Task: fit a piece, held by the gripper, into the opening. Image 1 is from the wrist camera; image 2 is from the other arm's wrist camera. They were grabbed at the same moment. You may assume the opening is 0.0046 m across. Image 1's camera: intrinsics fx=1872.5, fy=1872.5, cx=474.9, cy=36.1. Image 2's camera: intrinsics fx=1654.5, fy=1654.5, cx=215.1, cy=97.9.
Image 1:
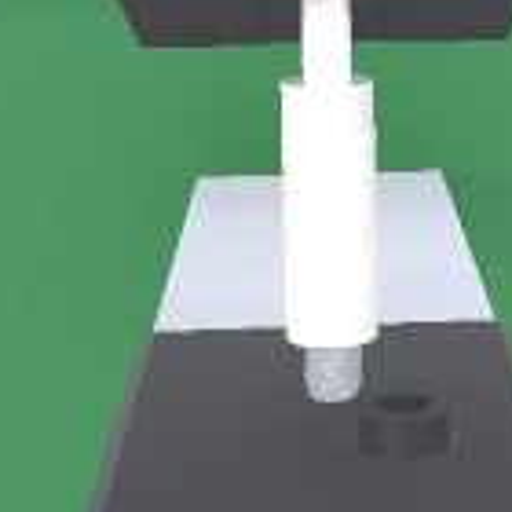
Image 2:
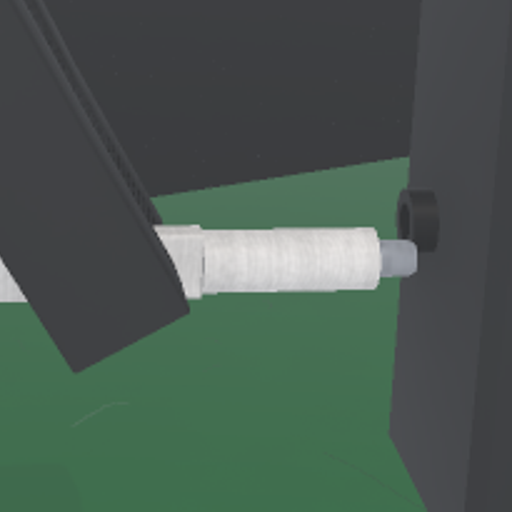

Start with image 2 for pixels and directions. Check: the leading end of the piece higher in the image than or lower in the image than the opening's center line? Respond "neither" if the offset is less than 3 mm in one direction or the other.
Lower
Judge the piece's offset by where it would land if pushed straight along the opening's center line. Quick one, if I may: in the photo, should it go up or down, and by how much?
Up, 4.1 mm
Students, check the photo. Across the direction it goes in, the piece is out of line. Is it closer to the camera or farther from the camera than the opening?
Closer
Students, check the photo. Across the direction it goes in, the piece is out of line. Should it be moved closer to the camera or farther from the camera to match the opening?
Farther
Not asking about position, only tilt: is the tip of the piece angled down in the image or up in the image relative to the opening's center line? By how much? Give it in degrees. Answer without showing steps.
0 degrees
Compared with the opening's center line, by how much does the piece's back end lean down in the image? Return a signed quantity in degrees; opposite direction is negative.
0
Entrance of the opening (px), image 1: [403, 403]
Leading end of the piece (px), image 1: [333, 394]
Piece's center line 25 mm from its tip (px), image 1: [326, 71]
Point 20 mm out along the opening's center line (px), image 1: [398, 143]
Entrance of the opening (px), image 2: [404, 221]
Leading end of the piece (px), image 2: [413, 257]
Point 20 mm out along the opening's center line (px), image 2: [233, 224]
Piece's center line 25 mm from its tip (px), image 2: [193, 261]
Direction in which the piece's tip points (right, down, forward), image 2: [0.99, 0.00, 0.15]
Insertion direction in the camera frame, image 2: [0.99, 0.00, 0.15]
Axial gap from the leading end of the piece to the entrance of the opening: 0.1 mm
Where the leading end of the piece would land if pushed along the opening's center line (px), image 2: [414, 257]
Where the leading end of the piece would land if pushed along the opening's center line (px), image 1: [333, 396]
